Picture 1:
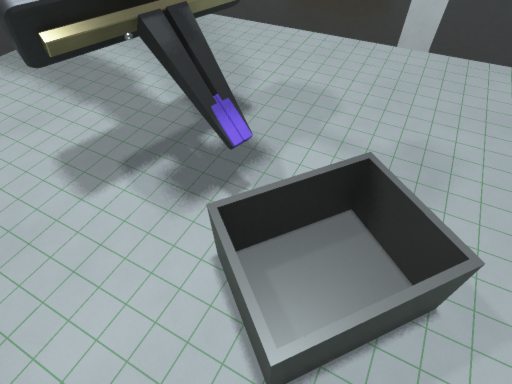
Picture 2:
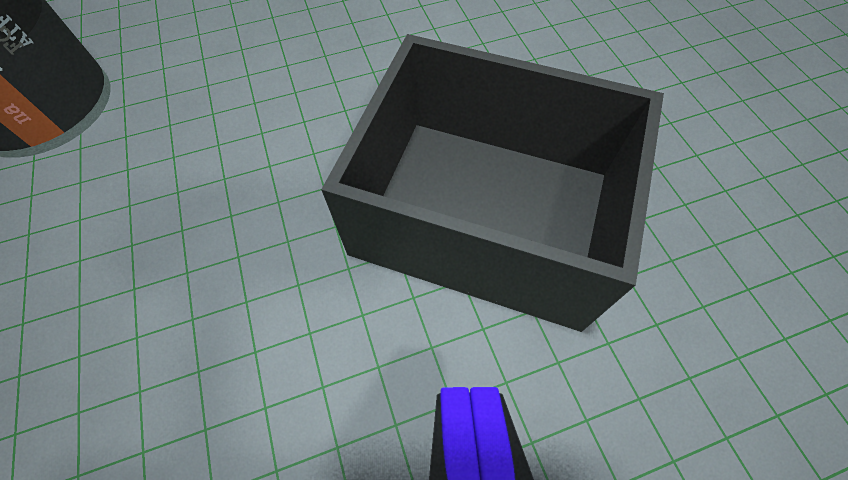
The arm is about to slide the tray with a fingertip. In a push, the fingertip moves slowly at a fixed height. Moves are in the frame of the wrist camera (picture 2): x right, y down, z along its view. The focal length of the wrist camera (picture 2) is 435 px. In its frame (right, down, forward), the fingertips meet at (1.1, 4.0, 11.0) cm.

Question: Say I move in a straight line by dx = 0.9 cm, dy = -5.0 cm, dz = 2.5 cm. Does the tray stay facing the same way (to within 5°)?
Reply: Yes.

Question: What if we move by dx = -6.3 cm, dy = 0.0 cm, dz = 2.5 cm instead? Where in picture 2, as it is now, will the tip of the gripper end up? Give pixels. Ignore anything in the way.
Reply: (257, 369)

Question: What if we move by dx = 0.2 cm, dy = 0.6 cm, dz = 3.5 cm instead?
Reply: (463, 379)

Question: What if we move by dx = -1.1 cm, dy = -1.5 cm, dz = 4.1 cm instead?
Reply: (425, 313)
